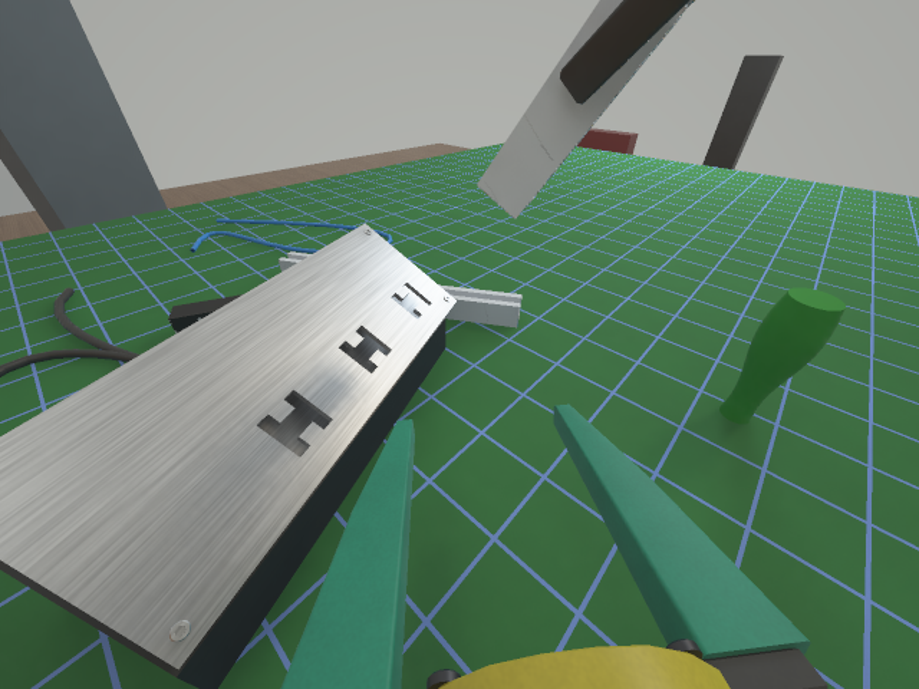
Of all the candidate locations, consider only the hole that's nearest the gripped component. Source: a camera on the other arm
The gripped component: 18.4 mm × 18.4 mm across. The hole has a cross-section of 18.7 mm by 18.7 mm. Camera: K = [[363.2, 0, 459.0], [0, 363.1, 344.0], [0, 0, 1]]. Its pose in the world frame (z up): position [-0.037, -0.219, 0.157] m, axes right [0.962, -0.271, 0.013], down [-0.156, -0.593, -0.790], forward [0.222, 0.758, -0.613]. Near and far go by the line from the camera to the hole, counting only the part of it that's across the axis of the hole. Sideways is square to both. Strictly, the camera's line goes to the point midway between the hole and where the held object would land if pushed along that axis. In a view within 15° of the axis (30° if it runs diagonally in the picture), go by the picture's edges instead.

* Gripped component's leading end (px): (502, 197)
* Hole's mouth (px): (412, 300)
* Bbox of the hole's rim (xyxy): [392, 282, 430, 318]
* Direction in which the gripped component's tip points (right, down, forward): [-0.52, 0.54, 0.66]
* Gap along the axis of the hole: 82.4 mm
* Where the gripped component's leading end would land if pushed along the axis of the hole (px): (406, 320)
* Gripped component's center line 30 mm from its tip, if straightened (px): (559, 123)

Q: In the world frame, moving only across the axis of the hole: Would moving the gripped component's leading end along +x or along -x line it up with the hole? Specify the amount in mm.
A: +x, 5.6 mm

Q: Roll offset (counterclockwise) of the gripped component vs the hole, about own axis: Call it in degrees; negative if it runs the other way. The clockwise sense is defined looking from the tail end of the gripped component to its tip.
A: -2

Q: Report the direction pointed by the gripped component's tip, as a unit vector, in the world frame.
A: [-0.44, 0.32, -0.84]

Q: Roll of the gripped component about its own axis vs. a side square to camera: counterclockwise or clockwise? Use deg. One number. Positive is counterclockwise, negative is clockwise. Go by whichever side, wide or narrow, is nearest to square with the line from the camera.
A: -5

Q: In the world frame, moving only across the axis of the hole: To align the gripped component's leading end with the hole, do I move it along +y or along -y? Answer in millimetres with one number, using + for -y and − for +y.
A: -14.9

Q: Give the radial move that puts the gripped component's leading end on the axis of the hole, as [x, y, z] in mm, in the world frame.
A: [5.6, 14.9, 3.0]

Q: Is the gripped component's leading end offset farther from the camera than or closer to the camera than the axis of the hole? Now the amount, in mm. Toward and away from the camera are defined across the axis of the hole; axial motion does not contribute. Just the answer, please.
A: Closer, 15.6 mm

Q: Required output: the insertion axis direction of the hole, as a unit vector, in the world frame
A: [-0.45, 0.34, -0.83]
